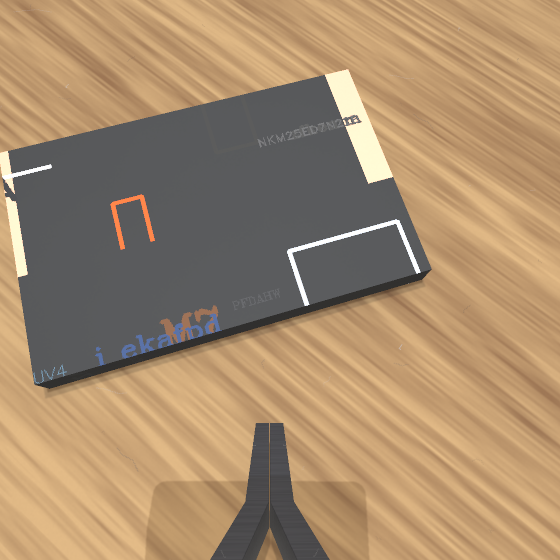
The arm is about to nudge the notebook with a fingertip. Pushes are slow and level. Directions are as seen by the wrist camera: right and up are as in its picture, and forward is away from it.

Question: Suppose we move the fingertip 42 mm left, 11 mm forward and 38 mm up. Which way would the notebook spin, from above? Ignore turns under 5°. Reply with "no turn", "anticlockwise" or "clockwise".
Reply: clockwise

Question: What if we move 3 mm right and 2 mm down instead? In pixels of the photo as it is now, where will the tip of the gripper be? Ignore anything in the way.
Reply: (278, 442)

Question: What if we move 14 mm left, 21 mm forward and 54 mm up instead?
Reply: (229, 262)

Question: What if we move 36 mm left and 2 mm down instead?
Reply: (150, 440)

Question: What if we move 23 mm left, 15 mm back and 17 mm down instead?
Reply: (185, 512)
